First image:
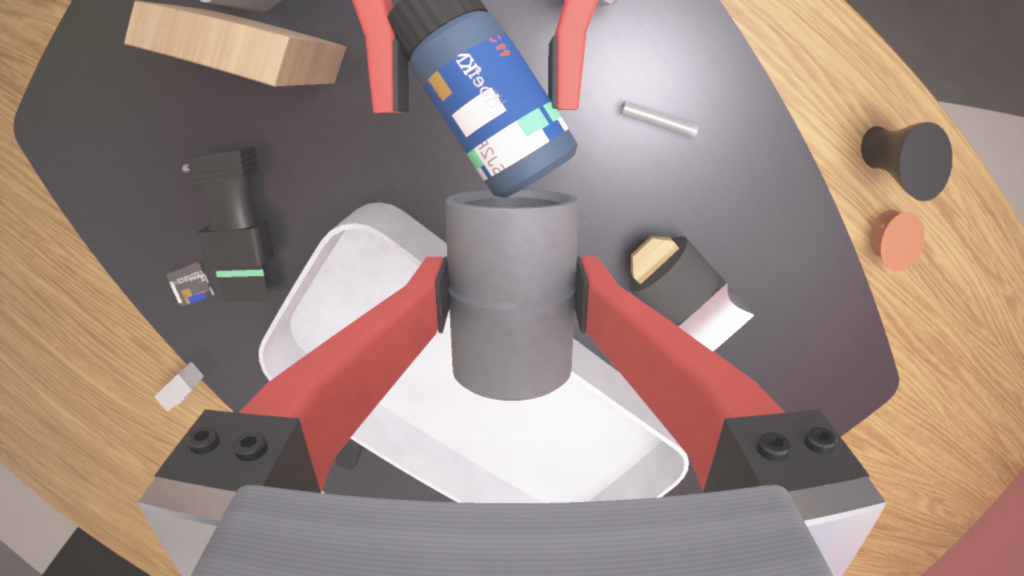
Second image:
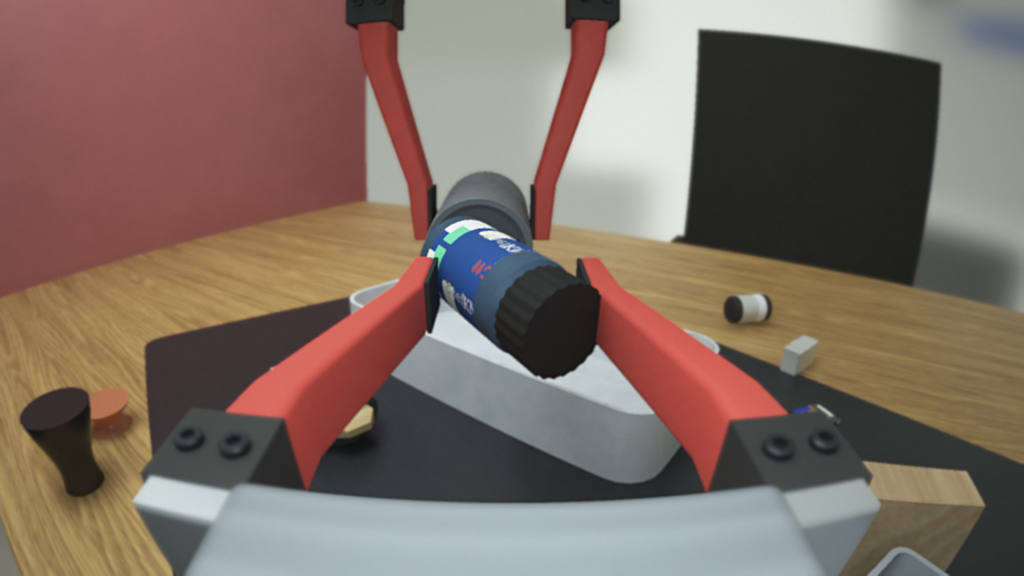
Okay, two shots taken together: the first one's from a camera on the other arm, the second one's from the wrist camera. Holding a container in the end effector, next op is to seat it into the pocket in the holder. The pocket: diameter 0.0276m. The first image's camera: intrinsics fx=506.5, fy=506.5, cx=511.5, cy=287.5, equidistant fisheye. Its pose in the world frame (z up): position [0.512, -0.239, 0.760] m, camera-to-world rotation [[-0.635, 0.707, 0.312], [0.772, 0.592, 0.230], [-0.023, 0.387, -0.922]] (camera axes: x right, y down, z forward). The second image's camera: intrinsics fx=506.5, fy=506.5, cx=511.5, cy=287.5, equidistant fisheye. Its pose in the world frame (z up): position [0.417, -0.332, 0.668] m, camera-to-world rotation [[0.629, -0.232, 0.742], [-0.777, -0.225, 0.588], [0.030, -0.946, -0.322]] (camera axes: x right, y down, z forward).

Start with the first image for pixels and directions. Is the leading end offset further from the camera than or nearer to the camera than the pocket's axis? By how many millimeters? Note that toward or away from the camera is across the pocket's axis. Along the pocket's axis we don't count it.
Nearer, 0.5 mm
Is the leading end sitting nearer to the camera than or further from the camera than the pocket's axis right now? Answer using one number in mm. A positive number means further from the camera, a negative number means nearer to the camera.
-0.5
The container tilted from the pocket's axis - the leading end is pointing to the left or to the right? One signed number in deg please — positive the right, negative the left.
32
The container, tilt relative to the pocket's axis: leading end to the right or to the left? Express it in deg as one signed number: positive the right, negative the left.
32
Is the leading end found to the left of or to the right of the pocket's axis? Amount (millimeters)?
Right, 7.3 mm
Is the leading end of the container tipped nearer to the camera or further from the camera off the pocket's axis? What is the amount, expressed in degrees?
Nearer, 2 degrees
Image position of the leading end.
(539, 175)
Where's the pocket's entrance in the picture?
(512, 197)
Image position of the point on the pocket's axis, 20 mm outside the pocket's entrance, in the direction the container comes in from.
(512, 123)
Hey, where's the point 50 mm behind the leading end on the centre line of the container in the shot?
(439, 22)
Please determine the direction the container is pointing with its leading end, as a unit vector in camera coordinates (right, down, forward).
[0.53, 0.81, 0.23]
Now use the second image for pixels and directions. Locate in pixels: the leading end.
(454, 254)
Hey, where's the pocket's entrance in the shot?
(478, 250)
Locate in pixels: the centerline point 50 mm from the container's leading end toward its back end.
(547, 319)
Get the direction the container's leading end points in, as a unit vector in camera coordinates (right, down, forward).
[-0.54, -0.37, 0.76]
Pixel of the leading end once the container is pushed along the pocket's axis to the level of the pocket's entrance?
(456, 248)
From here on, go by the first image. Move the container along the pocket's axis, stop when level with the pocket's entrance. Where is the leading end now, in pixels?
(539, 198)
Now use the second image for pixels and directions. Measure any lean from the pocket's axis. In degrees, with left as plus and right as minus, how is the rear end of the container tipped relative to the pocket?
-32°
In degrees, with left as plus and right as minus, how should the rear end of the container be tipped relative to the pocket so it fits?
+32°
